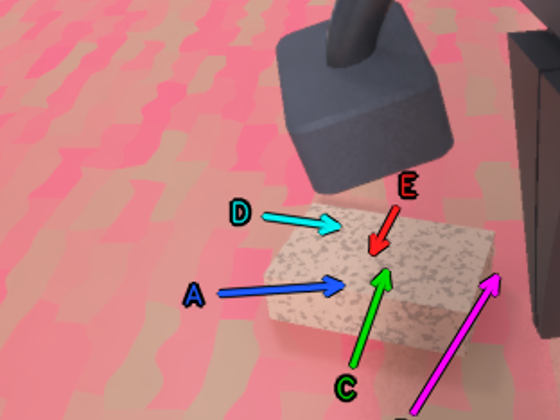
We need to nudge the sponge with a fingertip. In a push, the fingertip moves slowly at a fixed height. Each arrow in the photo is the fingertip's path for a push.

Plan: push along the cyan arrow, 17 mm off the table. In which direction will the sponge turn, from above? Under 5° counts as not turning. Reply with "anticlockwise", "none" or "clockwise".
clockwise
